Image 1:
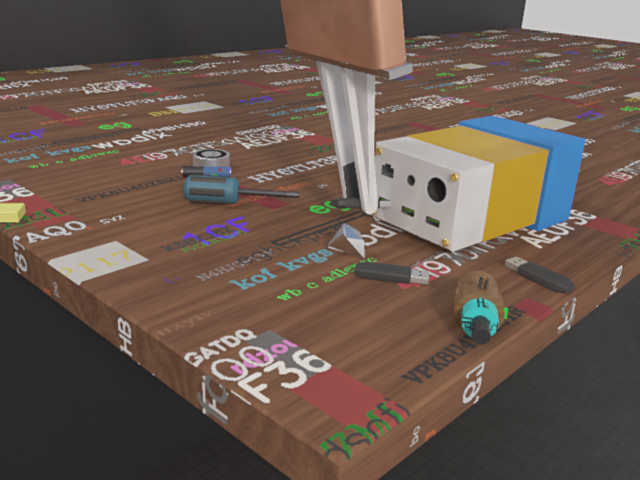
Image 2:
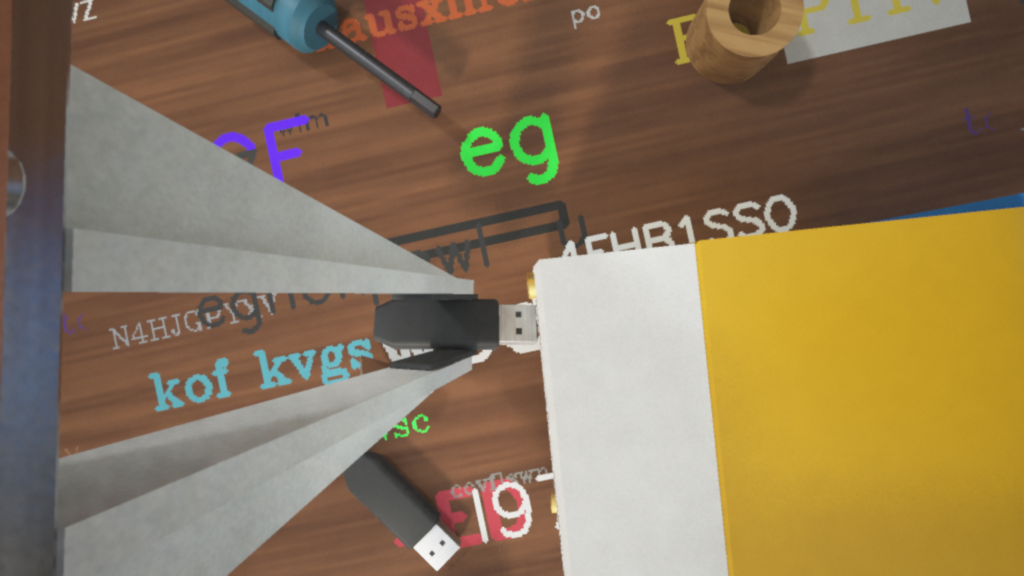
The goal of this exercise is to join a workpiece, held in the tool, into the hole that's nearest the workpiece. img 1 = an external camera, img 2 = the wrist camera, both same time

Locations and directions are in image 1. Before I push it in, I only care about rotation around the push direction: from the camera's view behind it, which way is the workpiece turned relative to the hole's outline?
Counterclockwise
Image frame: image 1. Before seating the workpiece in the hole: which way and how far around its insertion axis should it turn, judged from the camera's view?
clockwise 18°
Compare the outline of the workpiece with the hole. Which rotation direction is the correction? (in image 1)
Clockwise
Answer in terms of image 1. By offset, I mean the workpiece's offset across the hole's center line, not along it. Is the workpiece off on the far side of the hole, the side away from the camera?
No
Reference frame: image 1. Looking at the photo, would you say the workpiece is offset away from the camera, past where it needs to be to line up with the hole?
No
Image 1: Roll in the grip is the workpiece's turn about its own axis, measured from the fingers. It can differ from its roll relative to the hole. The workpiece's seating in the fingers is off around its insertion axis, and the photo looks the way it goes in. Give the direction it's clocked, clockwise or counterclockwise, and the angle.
counterclockwise, 18°
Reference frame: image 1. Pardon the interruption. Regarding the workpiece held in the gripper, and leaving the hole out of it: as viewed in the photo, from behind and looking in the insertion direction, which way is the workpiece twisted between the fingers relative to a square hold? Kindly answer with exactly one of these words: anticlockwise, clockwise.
anticlockwise
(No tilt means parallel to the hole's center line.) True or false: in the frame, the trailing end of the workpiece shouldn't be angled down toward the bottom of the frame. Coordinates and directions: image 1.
False
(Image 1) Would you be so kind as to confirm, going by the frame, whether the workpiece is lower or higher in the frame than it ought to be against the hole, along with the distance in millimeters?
Lower, 1.9 mm
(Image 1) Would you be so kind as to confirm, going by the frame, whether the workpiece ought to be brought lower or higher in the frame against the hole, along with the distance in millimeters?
Higher, 1.9 mm
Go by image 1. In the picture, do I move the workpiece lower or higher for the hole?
Move it higher in the picture.
